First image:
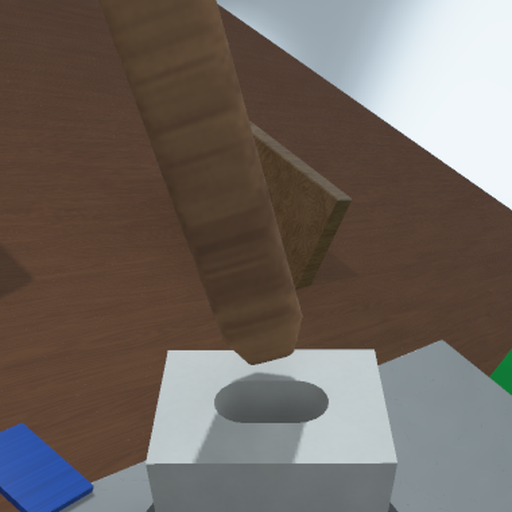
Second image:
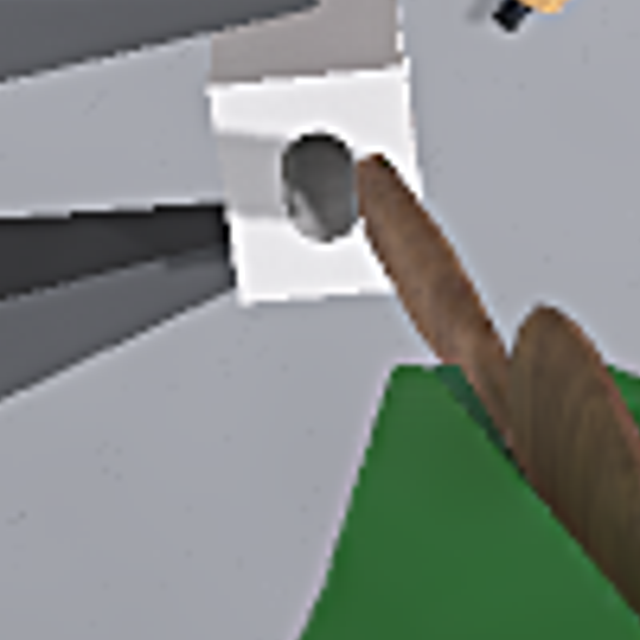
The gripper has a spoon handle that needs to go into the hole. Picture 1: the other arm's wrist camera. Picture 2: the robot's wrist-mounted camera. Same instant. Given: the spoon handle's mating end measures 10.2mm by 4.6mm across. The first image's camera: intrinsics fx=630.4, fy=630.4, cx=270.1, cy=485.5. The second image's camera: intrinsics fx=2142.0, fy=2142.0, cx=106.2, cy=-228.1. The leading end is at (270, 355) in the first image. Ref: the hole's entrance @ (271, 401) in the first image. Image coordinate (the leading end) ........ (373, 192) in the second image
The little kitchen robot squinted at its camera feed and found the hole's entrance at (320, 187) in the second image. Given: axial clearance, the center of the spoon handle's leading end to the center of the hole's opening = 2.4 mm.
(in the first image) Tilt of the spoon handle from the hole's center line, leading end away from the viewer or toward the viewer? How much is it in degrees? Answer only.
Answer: Toward, 7.5°

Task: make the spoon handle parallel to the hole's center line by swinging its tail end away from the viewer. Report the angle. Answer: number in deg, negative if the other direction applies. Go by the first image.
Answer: -7.5

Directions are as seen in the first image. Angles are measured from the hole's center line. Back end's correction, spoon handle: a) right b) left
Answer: a

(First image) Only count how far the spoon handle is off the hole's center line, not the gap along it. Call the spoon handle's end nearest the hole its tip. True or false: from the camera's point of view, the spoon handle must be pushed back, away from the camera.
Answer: False

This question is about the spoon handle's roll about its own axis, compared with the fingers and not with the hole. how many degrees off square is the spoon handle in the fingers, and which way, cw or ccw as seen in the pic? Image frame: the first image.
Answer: 8.2° ccw

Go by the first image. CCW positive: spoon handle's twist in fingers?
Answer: +8.2°
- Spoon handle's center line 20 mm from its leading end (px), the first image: (218, 191)
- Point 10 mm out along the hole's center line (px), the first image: (271, 328)
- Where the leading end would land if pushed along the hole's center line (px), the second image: (373, 182)
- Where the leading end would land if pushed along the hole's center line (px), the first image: (270, 372)

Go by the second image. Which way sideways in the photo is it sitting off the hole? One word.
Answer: right

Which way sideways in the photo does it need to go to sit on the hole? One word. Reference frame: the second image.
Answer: left

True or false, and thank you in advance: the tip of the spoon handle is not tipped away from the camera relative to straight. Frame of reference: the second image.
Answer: False

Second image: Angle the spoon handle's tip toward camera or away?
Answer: toward
